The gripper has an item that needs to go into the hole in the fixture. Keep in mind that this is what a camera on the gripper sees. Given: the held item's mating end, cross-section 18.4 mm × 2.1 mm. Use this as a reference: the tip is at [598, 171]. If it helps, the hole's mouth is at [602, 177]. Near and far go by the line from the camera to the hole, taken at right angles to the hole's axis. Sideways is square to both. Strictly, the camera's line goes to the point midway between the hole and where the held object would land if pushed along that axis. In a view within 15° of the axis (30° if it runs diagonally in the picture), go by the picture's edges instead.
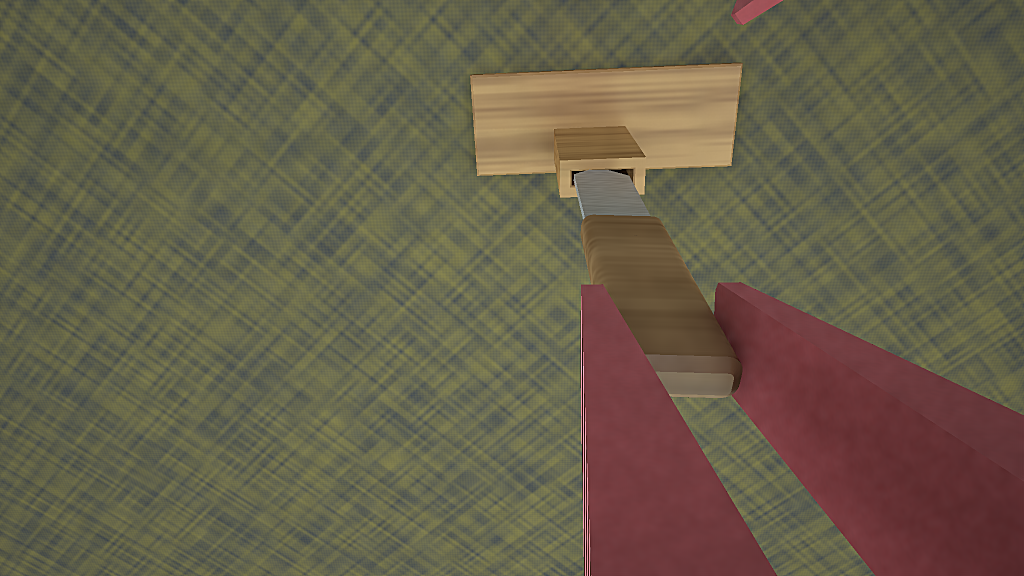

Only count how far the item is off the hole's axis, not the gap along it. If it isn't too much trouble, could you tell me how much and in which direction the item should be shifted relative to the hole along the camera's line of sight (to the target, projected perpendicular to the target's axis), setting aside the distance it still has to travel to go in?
2.8 mm away from the camera
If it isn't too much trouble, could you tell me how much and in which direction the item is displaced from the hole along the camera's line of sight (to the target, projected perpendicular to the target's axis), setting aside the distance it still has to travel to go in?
2.8 mm toward the camera
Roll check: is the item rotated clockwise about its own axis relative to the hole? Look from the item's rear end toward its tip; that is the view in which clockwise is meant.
yes
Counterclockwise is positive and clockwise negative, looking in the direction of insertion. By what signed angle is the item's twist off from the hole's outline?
-4°
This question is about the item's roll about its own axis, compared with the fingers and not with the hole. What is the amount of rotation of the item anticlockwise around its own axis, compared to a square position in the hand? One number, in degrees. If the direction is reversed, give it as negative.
-3
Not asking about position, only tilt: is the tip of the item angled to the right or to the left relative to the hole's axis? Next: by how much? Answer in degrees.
0 degrees
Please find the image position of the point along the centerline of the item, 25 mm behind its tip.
[607, 193]
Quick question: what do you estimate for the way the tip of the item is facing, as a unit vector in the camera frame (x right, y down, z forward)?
[0.02, -0.44, 0.90]
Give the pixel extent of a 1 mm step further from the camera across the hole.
2.8
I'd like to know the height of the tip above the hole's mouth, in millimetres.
0.6 mm
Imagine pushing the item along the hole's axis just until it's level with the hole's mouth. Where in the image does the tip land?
[598, 171]
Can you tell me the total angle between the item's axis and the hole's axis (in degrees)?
0 degrees
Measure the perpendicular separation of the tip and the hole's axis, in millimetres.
2.8 mm
